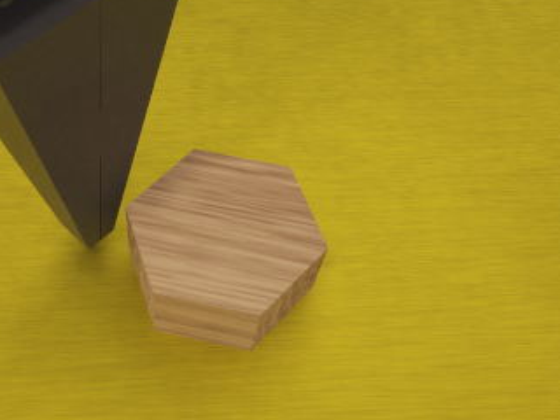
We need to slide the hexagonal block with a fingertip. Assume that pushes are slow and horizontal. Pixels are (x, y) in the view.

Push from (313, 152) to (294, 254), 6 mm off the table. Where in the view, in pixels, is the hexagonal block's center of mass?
(222, 249)

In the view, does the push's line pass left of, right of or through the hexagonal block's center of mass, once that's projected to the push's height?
Right of it

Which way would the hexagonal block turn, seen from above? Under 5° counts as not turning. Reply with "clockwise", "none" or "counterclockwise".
clockwise
